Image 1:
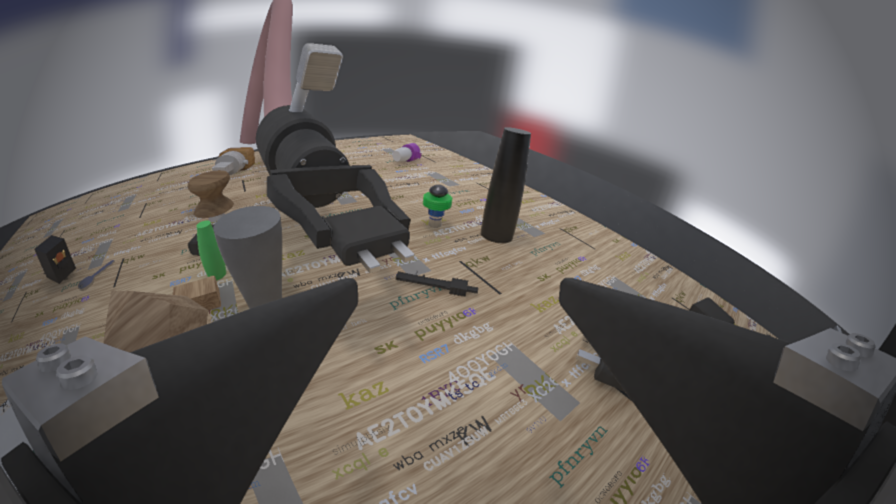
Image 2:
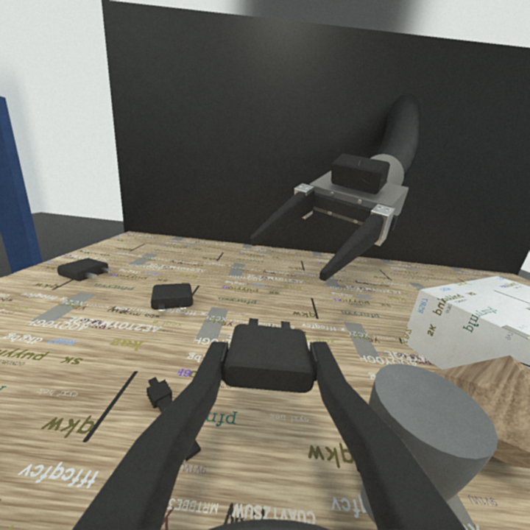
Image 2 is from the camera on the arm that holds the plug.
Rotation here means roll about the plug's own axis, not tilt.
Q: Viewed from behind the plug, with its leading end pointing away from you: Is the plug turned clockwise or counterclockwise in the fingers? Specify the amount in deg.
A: clockwise, 6.0°
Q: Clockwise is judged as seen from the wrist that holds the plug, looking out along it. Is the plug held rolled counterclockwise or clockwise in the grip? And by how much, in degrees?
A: clockwise, 6.0°
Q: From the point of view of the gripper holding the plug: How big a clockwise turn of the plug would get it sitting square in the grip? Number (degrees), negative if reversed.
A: -6.0
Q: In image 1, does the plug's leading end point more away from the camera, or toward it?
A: toward
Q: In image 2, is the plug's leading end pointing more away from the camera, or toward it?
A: away
